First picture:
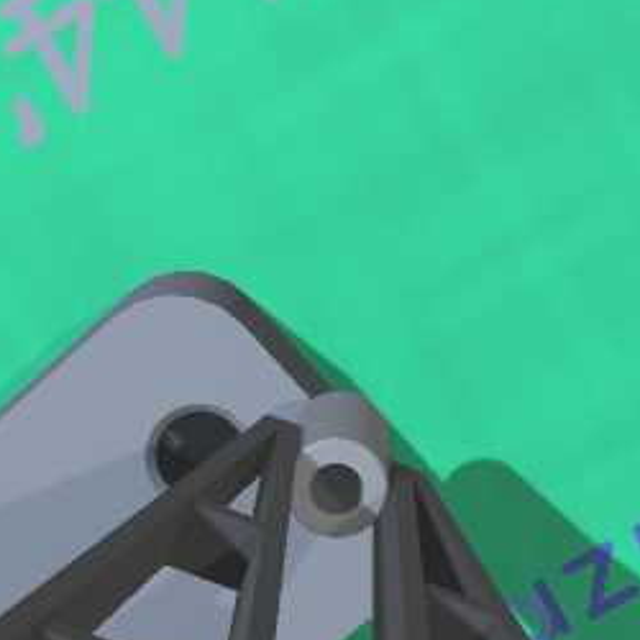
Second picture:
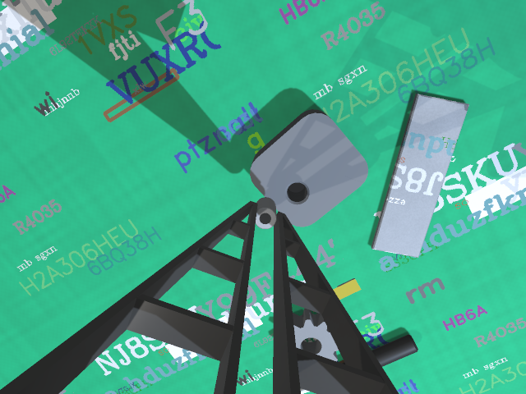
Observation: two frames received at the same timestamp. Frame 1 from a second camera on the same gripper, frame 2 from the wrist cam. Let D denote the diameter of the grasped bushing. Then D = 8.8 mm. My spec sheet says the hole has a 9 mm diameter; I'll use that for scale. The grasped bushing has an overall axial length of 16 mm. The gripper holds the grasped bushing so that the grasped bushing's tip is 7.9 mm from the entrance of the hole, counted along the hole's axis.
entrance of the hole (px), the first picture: [200, 458]
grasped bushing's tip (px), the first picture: [340, 436]
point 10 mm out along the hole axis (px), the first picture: [193, 484]
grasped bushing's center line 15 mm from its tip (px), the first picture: [336, 486]
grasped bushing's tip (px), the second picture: [265, 207]
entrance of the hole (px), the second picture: [297, 192]
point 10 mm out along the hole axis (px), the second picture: [298, 199]
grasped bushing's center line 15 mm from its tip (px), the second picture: [265, 217]
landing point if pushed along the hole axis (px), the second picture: [266, 201]
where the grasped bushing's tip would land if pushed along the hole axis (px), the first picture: [339, 417]

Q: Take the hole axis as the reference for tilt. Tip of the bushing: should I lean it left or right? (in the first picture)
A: Left.

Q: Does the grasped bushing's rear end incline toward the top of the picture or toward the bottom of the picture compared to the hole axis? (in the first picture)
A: down

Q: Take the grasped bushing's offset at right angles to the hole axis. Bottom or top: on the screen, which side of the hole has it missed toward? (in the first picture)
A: top

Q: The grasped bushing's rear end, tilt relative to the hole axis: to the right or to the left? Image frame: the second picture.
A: right

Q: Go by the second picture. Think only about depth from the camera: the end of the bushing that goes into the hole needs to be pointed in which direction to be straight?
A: Toward the camera

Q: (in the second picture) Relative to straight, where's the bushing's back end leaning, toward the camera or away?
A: It's leaning toward the camera.
